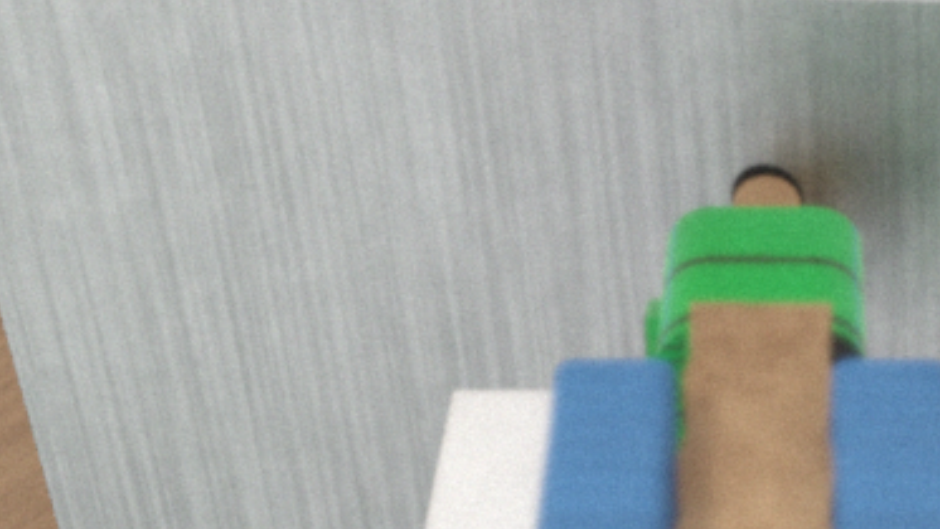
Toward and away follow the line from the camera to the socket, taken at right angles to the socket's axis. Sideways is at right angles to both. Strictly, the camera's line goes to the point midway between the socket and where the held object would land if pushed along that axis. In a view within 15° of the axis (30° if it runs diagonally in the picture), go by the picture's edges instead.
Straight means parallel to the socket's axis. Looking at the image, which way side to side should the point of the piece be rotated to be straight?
Right
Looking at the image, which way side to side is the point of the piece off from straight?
Left
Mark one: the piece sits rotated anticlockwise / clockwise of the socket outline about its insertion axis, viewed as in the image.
clockwise
